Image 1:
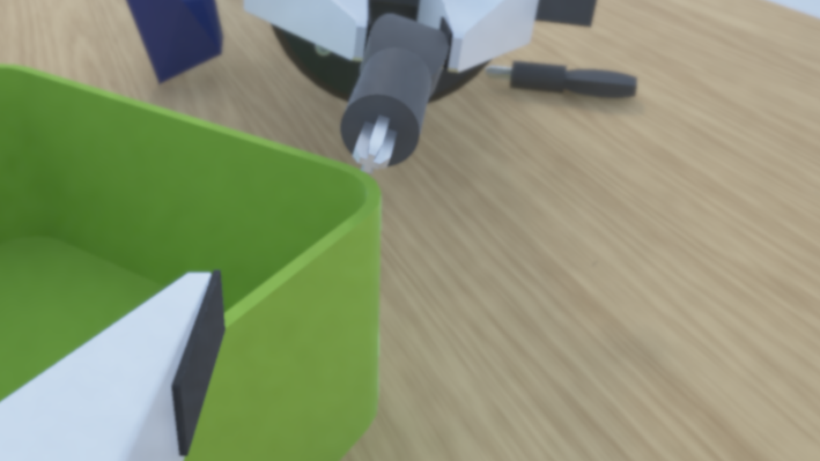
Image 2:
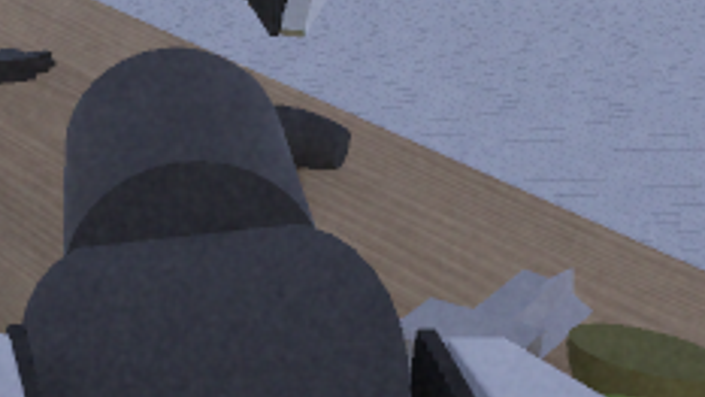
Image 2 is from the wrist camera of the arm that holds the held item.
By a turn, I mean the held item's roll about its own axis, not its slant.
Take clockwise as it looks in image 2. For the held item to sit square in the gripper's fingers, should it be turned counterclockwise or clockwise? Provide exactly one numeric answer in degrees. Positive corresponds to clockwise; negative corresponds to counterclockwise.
10
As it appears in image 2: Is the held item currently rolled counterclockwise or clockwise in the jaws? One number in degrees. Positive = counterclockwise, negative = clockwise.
10
